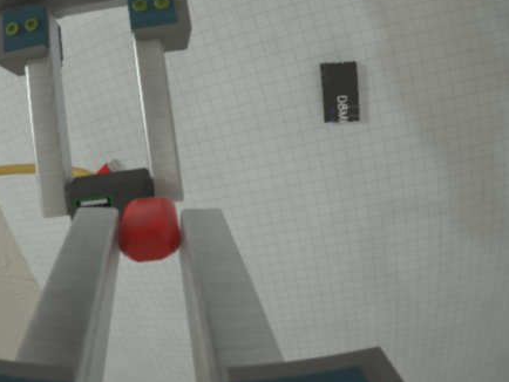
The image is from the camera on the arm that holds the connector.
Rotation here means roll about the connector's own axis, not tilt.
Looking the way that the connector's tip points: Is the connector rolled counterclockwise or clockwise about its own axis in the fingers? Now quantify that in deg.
Counterclockwise, 8°
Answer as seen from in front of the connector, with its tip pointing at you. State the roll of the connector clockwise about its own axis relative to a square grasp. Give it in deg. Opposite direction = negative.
+8
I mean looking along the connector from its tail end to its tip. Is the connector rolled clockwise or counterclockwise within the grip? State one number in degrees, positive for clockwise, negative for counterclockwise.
-8
